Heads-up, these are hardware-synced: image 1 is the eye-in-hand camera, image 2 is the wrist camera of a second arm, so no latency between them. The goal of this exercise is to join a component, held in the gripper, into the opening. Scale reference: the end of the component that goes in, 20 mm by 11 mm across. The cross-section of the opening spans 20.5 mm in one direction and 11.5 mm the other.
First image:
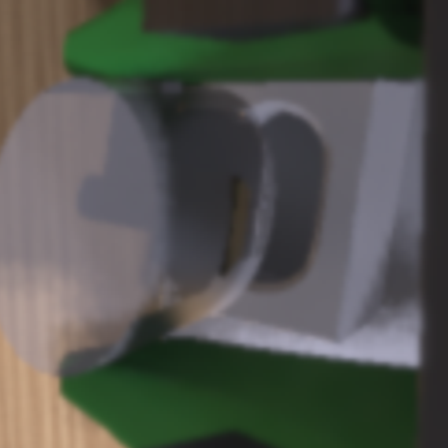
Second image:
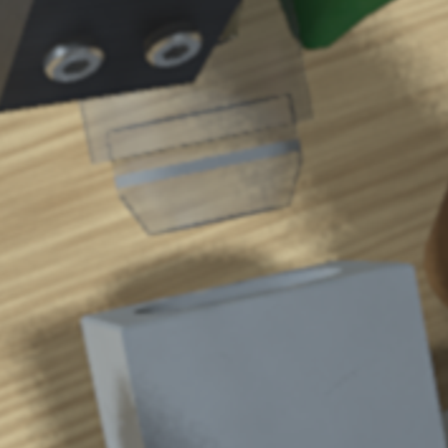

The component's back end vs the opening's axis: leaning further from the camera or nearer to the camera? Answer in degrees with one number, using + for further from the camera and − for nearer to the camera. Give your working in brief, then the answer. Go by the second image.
If it were straight, the component would be seen about 88° from end-on
It's seen about 88° from end-on
Its back end leans 88 - 88 = 0°
Final answer: 0
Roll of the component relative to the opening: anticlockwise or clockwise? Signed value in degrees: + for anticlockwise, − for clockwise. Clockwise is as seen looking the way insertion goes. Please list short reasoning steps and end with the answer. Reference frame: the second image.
Across its tip, its midline runs from (149, 235) to (287, 205)
Matched to the opening, that would run from (149, 235) to (287, 205)
So it's rolled about 0°
Final answer: 0
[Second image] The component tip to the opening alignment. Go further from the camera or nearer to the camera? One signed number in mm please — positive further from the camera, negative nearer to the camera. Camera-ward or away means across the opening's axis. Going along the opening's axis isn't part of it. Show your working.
The second image: tip at (219, 220), opening at (238, 290)
The first image: tip at (229, 197), opening at (269, 197)
Let g be the gap along the axis, d the offset away from the second image's camera, and s the offset to the right in the second image
s ≈ -0.5 mm
In the second image it looks 7.7 mm out along the axis: 1.0 g + 0.09 d = 7.7
In the first image it looks 4.3 mm out along the axis: 0.3 g + 0.76 d - 0.57 s = 4.3
Solving: g = 7.5 mm, d = 2.3 mm
Final answer: -2.3
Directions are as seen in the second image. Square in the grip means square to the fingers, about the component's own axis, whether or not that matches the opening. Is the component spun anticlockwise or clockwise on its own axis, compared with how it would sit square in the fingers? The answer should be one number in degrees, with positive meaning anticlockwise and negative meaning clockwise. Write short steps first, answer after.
Across its tip, its midline runs from (149, 235) to (287, 205)
Square in the fingers, that would run from (152, 235) to (283, 206)
So it's rolled about 8° clockwise
Final answer: -8
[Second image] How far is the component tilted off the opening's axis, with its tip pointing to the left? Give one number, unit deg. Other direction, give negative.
0
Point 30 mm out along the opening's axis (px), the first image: (173, 217)
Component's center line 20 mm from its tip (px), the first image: (161, 210)
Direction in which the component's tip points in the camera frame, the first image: [0.37, -0.04, 0.93]
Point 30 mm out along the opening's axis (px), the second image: (182, 3)
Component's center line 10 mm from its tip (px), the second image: (200, 126)
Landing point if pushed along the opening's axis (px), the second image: (232, 289)
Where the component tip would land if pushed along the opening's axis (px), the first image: (250, 193)
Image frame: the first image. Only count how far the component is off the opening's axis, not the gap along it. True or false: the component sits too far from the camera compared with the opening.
True
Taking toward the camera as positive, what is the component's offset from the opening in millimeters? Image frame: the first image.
-2.1 mm
